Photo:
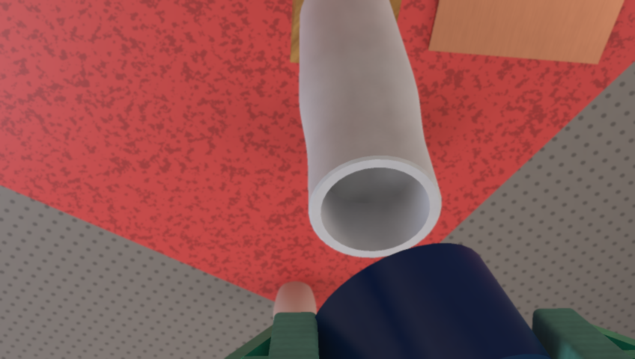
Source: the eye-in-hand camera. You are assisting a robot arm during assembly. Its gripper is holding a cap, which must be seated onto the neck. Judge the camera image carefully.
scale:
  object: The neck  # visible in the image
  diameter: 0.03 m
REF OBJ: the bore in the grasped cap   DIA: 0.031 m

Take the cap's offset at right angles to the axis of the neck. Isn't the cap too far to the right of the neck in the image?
Yes

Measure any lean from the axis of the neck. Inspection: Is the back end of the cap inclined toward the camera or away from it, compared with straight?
The back end is inclined 11° away from the camera.

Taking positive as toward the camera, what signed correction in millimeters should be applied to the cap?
-5.1 mm

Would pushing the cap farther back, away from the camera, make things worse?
No

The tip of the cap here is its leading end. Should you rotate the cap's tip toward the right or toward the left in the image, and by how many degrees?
Toward the right, 17°
